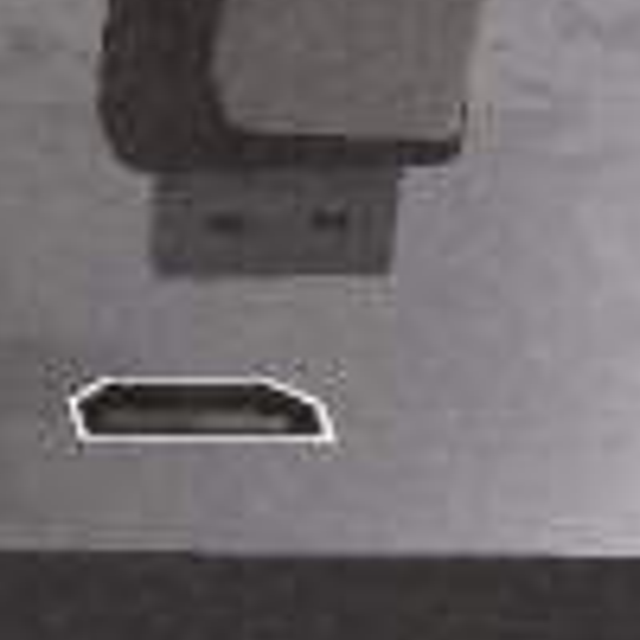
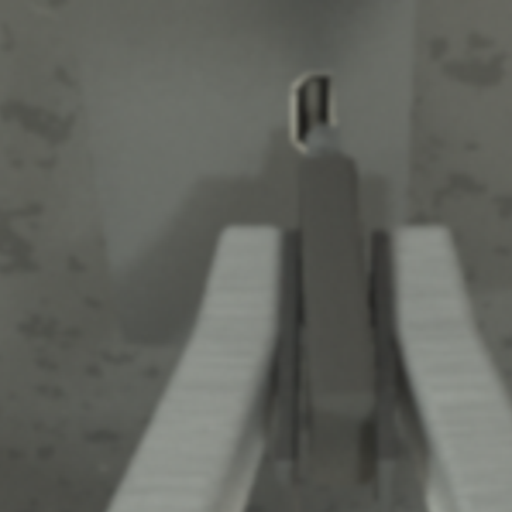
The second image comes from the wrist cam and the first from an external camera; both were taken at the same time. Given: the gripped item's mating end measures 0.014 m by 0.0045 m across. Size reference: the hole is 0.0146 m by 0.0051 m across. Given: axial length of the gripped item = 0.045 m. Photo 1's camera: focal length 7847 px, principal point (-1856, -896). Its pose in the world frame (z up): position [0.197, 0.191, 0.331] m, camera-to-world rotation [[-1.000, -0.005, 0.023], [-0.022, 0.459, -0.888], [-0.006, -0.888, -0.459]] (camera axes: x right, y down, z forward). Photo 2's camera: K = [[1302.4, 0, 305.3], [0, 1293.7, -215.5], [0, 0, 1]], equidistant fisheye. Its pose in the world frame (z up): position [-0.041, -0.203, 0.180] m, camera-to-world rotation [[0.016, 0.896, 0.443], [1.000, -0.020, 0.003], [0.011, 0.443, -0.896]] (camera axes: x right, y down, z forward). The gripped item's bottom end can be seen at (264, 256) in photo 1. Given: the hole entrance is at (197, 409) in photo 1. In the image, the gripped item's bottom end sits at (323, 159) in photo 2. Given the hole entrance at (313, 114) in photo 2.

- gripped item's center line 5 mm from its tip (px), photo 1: (271, 190)
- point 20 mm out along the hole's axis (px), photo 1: (235, 139)
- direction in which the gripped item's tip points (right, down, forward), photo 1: [0.05, 0.88, 0.48]
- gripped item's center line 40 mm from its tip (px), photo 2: (340, 403)
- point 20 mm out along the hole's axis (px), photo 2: (315, 212)
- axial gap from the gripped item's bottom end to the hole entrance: 12 mm
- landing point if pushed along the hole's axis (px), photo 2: (321, 101)
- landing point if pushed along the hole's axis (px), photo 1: (241, 422)

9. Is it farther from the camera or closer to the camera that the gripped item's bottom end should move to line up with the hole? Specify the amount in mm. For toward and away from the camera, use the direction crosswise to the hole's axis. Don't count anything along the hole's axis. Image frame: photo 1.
0 mm

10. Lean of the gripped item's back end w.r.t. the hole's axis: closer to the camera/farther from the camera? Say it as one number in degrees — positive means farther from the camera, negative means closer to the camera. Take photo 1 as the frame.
-2.1

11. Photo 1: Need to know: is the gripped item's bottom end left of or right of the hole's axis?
right
